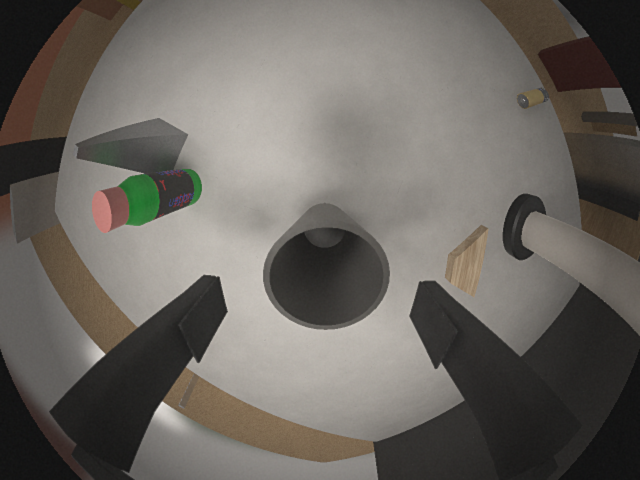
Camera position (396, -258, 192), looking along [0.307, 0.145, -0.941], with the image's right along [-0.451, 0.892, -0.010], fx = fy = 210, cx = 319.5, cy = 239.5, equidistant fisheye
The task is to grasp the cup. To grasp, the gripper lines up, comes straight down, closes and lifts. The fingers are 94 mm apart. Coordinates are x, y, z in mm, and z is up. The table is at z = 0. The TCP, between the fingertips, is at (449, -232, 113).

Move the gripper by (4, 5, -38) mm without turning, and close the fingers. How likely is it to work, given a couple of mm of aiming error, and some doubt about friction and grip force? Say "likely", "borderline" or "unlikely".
likely

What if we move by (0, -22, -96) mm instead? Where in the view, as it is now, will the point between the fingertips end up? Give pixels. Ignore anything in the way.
(297, 224)

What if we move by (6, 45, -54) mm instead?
(369, 285)

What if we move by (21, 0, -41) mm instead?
(306, 286)

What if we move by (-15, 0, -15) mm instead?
(332, 262)

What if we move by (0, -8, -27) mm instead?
(307, 267)

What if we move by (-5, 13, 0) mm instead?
(347, 303)

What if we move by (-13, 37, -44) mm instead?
(377, 267)
